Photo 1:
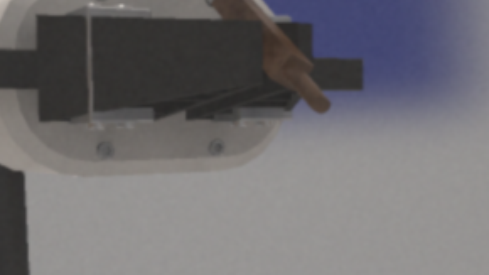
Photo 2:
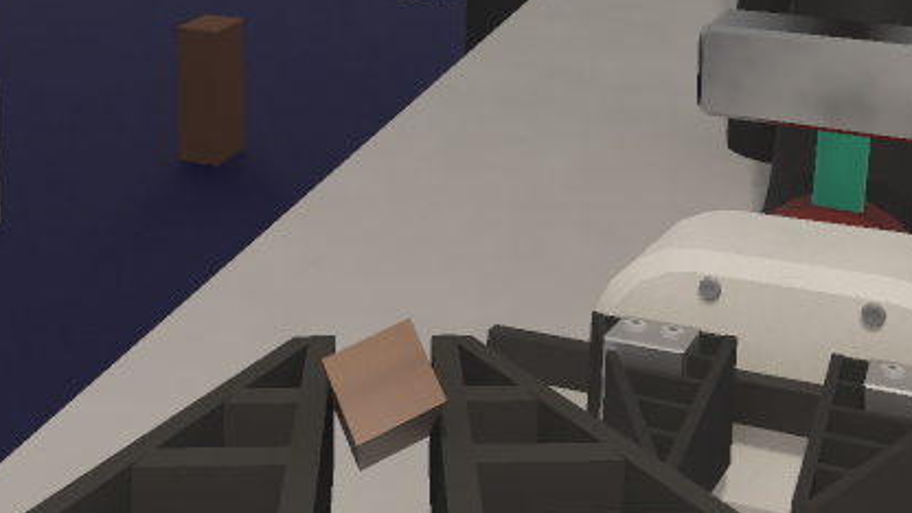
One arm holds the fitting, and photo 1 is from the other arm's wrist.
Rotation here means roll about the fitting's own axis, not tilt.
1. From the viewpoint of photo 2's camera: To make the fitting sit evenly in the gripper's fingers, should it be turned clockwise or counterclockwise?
Clockwise
